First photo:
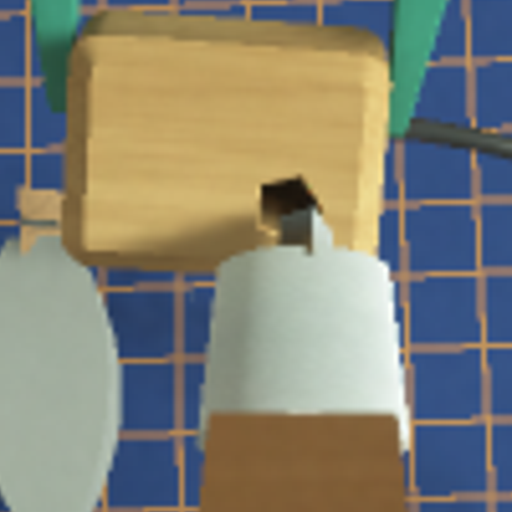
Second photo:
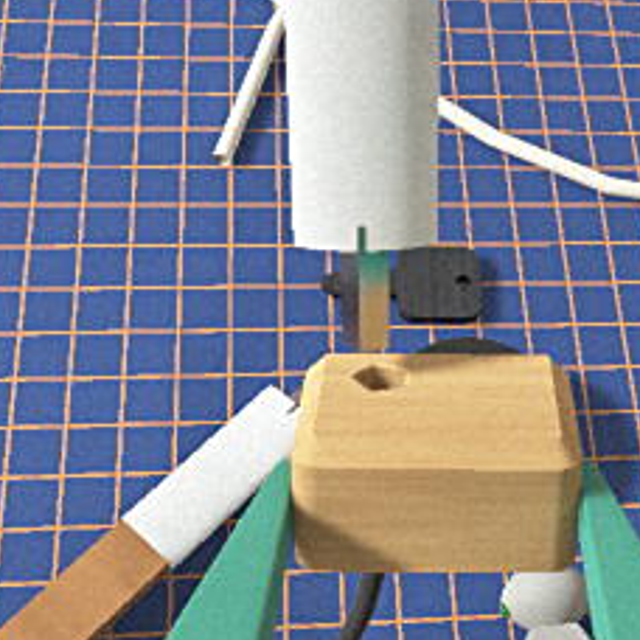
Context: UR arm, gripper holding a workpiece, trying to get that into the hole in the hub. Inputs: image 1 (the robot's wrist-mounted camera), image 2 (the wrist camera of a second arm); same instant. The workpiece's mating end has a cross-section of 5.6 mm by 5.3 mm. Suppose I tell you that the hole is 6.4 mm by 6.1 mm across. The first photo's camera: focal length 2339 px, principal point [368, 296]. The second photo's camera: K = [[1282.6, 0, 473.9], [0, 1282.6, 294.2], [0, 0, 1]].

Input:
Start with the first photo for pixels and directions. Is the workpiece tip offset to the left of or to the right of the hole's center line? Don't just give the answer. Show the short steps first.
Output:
Tip at [303, 233], hole at [286, 208]
Gap along the axis ≈ 3.6 mm
Pushed straight in, it lands at [303, 223]
Its miss has a component of 16.6 px right
Scale that way ≈ 10.12 px/mm
Offset = 16.6 / 10.12 = 1.6 mm
Answer: right
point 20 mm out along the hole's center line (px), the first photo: [285, 266]
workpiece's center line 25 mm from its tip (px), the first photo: [303, 312]
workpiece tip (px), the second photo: [367, 342]
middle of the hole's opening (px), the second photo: [382, 376]
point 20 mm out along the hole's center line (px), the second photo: [380, 217]
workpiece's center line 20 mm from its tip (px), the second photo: [365, 180]
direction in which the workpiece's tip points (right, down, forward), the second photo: [-0.02, 0.90, 0.43]
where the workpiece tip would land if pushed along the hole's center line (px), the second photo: [368, 370]
